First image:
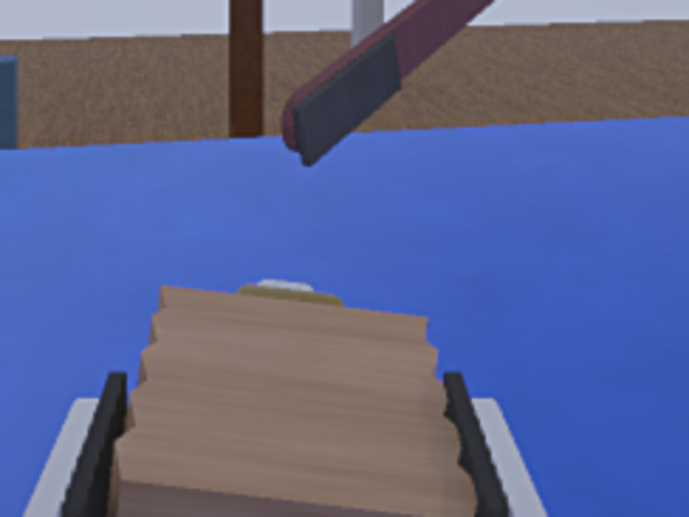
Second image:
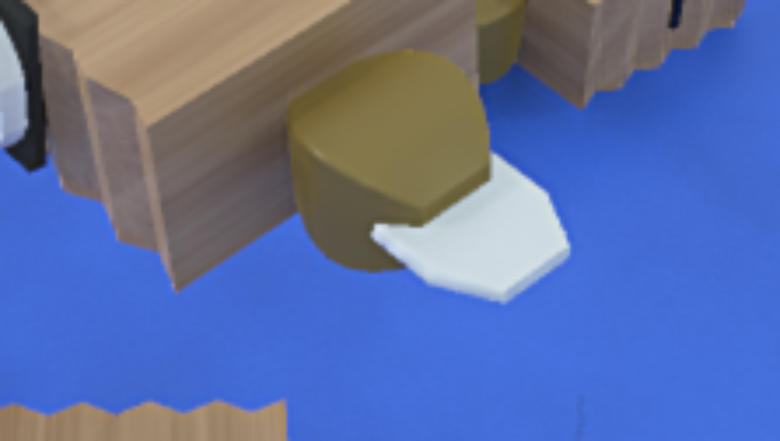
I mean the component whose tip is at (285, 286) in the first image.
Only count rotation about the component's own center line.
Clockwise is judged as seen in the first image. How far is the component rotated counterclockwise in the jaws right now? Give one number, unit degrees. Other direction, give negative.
-7
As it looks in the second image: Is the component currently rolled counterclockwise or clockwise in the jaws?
Counterclockwise
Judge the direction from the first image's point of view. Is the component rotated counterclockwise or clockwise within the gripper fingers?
Clockwise
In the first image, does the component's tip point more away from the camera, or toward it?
Away
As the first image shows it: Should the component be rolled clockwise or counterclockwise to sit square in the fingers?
Counterclockwise
